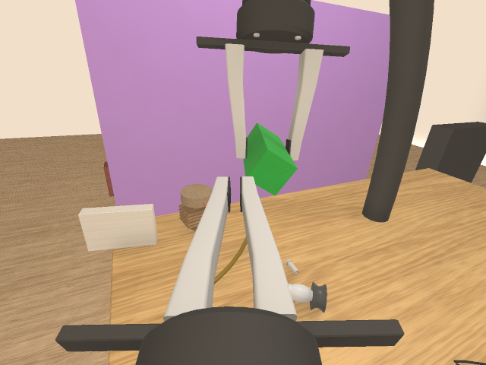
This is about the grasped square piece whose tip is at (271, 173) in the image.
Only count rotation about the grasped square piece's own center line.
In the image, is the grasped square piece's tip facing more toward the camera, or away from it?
toward
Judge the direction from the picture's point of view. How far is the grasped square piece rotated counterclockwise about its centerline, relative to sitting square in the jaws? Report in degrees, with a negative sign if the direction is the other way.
-30.7
